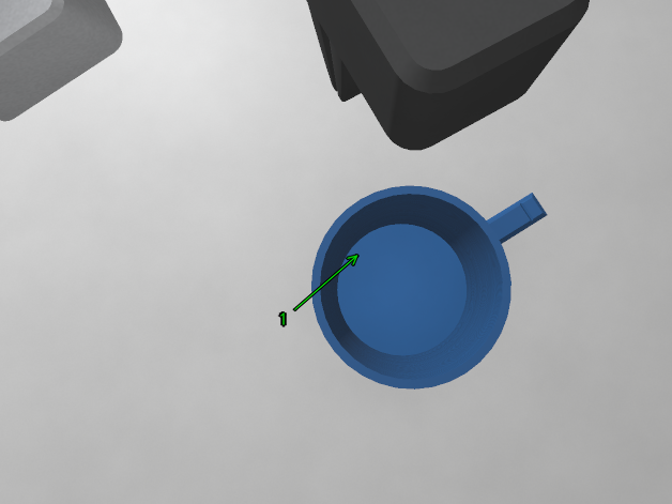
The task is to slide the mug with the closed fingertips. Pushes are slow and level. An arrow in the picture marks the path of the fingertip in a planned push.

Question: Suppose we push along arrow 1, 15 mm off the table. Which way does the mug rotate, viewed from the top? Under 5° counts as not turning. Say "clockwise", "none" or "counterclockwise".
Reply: clockwise
